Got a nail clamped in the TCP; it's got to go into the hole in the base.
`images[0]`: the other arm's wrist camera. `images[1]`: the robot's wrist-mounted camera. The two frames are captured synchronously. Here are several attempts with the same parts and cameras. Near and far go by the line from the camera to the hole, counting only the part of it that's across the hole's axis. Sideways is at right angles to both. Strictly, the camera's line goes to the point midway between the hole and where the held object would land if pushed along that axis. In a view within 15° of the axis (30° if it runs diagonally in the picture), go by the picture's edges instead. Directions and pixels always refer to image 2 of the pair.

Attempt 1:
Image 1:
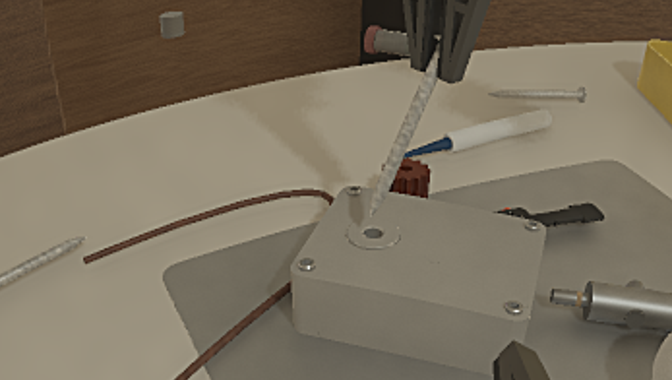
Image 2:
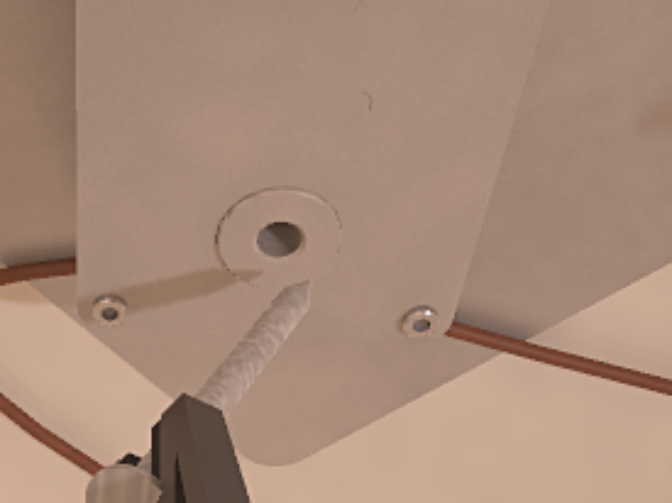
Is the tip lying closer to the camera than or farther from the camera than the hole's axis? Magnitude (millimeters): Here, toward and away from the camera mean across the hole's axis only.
1.0 mm farther
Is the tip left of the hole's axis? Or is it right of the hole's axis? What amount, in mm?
3.9 mm right
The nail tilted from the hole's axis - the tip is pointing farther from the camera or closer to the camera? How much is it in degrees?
20° farther
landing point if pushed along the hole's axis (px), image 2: [304, 244]

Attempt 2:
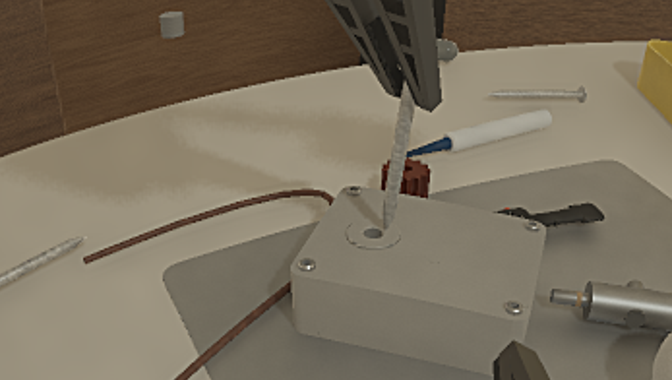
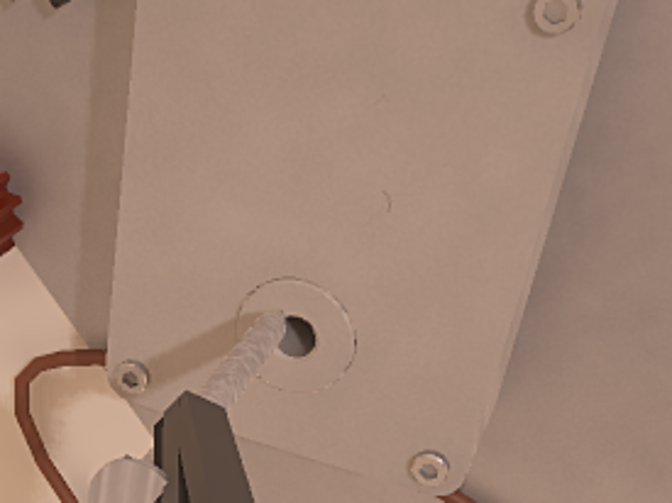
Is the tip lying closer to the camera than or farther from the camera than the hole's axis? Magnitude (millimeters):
2.6 mm closer
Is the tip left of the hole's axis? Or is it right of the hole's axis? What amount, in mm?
3.9 mm left
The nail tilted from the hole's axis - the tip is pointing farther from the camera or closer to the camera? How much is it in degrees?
7° farther
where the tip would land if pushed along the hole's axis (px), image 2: [282, 312]

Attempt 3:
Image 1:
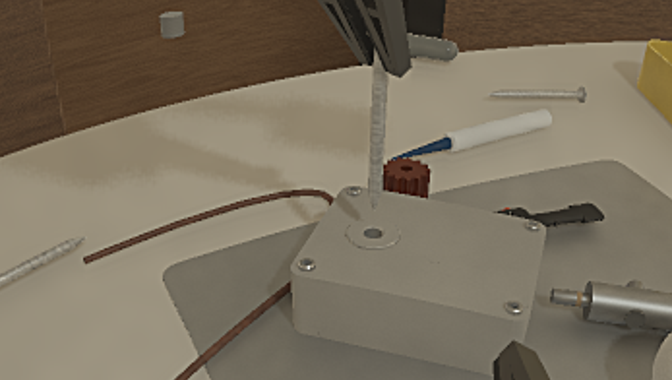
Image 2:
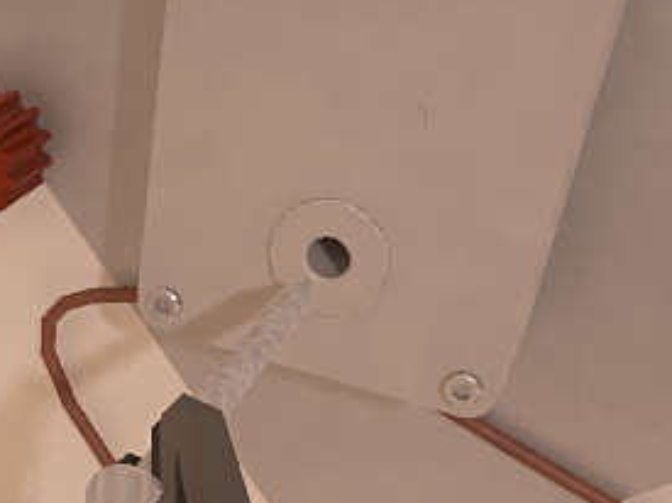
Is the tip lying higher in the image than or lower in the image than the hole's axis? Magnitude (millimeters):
0.0 mm
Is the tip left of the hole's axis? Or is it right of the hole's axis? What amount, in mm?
0.0 mm
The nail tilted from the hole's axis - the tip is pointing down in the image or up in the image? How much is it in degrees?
0°
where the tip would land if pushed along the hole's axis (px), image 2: [326, 259]
